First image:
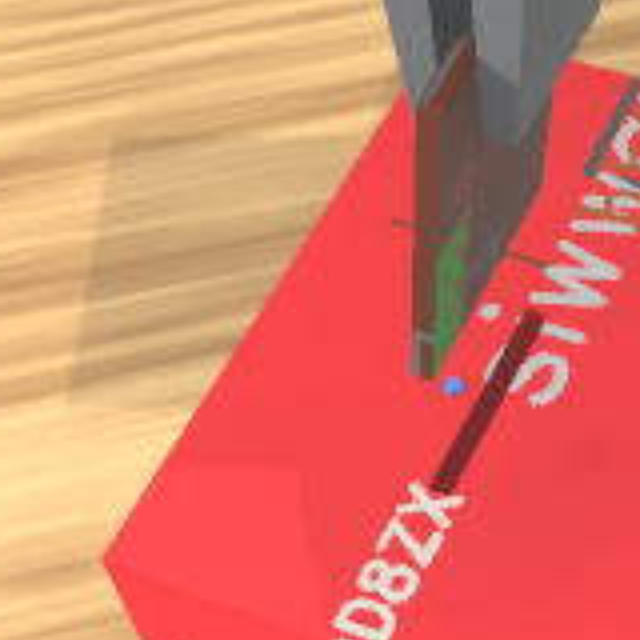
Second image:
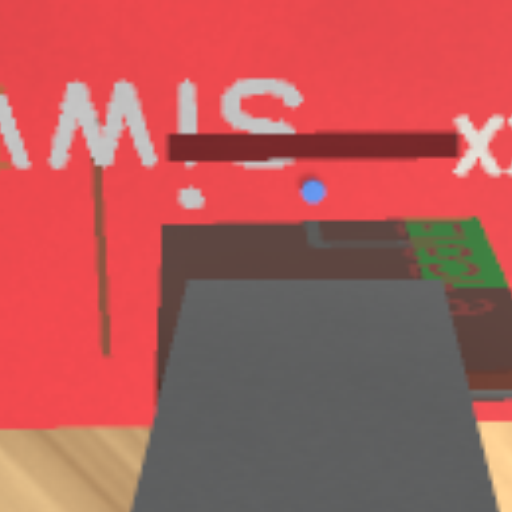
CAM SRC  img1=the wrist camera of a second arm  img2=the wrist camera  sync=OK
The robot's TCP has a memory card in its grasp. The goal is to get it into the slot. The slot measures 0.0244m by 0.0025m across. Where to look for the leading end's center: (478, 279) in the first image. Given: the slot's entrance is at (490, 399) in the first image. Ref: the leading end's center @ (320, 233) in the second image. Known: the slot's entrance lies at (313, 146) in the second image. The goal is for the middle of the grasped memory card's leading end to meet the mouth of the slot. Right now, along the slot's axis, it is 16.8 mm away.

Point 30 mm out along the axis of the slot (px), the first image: (464, 165)
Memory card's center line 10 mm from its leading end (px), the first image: (483, 203)
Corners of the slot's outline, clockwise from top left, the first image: (527, 307), (549, 314), (450, 496), (427, 489)
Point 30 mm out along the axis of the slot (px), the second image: (326, 318)
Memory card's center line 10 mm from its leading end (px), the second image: (329, 275)
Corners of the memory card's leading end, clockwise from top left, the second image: (162, 223), (477, 216), (477, 242), (163, 250)
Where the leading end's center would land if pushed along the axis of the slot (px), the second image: (313, 144)
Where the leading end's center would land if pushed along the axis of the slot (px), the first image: (491, 400)
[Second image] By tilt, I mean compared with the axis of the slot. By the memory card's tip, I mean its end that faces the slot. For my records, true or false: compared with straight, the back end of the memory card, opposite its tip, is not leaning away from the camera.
True
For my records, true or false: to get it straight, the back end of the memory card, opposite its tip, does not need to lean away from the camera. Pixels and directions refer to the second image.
False
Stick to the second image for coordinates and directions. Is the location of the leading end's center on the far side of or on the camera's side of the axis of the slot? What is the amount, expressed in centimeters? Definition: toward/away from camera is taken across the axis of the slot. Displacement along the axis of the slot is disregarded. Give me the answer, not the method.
0.0 cm
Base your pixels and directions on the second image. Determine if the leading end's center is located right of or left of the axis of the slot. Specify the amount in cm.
0.0 cm
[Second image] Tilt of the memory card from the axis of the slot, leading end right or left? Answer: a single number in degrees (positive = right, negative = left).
-2
